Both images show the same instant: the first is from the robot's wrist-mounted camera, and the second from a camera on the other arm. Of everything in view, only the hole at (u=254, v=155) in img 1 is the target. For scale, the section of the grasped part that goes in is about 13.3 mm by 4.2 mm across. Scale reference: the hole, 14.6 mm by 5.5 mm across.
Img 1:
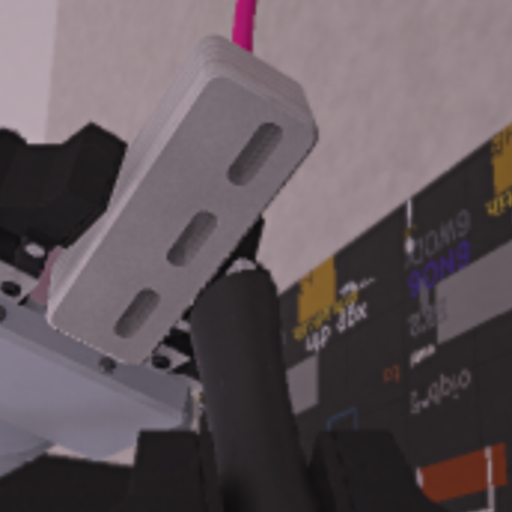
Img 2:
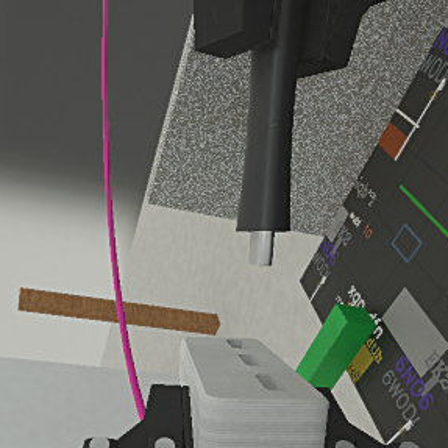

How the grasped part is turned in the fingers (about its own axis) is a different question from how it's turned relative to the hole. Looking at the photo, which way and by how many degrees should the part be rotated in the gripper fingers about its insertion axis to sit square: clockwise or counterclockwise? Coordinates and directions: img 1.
counterclockwise, 30°
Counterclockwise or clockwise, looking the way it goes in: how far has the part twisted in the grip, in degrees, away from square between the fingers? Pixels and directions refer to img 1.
clockwise, 30 degrees
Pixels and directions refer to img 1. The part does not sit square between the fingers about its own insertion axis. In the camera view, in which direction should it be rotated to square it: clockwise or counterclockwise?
Counterclockwise
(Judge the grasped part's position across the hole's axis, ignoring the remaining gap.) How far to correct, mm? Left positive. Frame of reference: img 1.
-9.5 mm
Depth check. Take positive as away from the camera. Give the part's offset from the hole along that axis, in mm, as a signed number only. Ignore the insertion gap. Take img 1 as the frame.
+12.3
